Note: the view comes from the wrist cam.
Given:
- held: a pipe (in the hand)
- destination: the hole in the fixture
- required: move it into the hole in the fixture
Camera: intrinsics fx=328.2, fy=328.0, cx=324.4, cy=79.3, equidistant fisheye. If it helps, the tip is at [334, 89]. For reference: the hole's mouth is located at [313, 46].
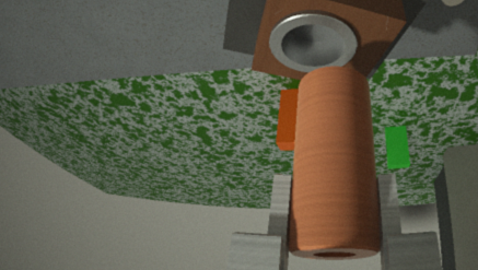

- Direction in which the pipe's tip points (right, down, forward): [0.01, -0.78, 0.62]

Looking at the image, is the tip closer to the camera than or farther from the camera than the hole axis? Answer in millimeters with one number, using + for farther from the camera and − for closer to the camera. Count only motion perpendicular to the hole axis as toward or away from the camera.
-2.0

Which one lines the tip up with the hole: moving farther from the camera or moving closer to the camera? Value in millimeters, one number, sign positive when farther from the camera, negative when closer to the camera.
2.0
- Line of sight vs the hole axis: 49°
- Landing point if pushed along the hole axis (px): [333, 44]
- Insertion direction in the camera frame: [0.01, -0.81, 0.58]
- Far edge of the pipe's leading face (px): [332, 108]
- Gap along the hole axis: 26.9 mm

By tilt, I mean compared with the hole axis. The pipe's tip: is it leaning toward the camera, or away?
away

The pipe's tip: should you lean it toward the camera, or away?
toward
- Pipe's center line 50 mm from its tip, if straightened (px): [334, 198]
